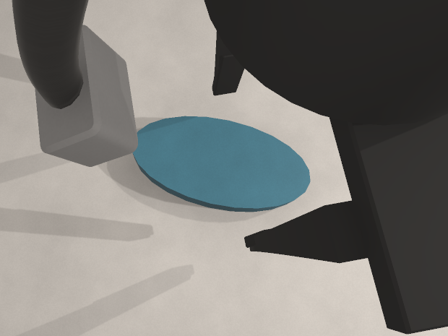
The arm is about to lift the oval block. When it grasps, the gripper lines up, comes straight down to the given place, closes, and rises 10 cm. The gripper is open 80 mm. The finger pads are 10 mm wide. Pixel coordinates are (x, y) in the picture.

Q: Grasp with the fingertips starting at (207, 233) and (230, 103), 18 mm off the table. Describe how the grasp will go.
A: The fingers miss it, and close on air.
